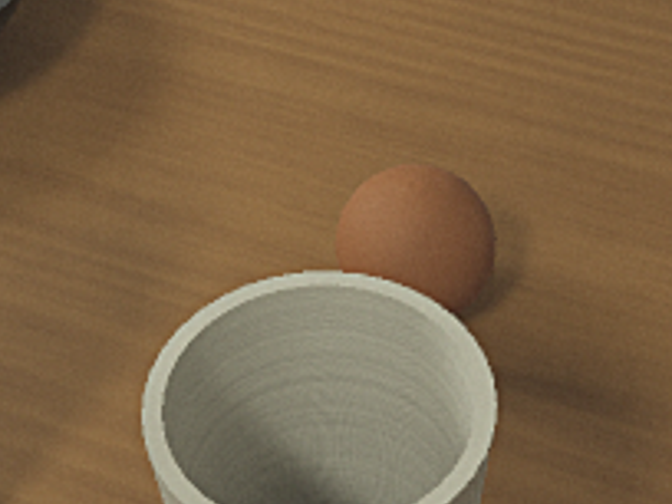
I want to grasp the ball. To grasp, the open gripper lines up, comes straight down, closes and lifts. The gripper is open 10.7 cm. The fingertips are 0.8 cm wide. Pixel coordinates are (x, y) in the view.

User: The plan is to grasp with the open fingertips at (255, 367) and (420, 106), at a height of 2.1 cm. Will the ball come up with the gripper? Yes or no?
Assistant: No
